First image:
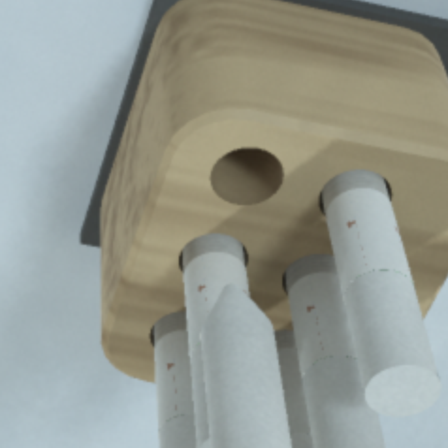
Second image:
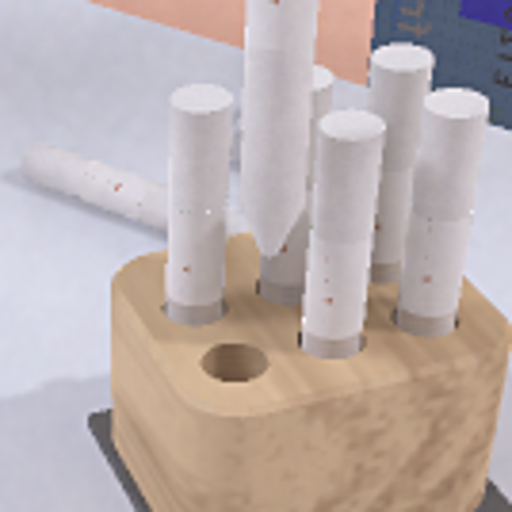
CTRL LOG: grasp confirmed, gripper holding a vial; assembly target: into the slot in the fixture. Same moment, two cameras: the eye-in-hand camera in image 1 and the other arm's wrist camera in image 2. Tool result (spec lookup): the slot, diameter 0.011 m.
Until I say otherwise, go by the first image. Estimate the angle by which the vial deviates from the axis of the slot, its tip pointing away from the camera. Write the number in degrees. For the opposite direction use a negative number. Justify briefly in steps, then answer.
If it were straight, the vial would be seen about 43° from end-on
It's seen about 42° from end-on
Its back end leans 43 - 42 = 1° closer to the camera, so its tip points farther from the camera
=> 1

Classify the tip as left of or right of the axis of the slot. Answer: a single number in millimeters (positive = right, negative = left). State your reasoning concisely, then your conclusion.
Tip at (231, 289), slot at (247, 176)
Gap along the axis ≈ 22.1 mm
Pushed straight in, it lands at (219, 190)
Its miss has a component of 28.6 px left
Scale that way ≈ 6.71 px/mm
Offset = 28.6 / 6.71 = 4.3 mm
=> -4.3

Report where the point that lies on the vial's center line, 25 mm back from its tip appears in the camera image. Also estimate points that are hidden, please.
(248, 427)

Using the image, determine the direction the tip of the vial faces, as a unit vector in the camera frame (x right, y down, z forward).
[0.02, -0.61, 0.79]

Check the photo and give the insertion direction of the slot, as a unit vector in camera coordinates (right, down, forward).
[0.02, -0.62, 0.79]

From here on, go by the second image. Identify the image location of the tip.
(269, 252)

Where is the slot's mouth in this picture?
(234, 362)

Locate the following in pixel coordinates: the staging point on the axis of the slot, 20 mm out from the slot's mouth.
(239, 258)

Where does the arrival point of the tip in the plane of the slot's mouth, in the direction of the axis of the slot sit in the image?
(261, 368)
